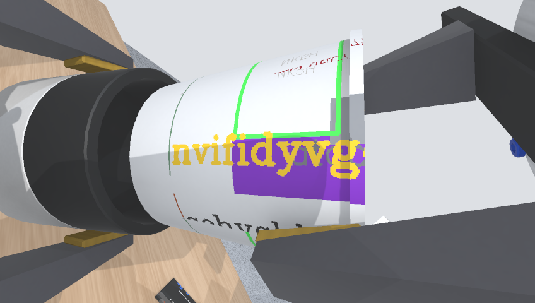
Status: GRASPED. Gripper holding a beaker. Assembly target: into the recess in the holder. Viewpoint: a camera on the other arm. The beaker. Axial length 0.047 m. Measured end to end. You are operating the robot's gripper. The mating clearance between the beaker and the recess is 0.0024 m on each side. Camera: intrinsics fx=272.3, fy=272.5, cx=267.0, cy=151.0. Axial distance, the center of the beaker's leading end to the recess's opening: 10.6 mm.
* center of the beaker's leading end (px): (183, 155)
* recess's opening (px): (160, 151)
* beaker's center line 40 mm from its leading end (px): (328, 154)
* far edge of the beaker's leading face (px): (217, 155)
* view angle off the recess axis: 51.2°
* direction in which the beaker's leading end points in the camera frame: [-0.95, 0.01, 0.31]
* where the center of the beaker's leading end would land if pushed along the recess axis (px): (152, 155)
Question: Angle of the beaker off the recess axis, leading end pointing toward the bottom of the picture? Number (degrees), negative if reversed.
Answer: 0.4
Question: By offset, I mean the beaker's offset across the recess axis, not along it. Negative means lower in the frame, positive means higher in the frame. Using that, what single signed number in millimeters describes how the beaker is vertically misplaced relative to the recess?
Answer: -1.1 mm
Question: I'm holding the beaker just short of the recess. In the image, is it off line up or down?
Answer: down
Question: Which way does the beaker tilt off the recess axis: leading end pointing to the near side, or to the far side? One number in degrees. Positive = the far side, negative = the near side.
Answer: 0.8
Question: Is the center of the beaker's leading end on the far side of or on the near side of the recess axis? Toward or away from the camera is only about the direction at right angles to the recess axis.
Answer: near side
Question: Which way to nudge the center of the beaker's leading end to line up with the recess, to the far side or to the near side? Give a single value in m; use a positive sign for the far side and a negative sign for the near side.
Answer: 0.0036
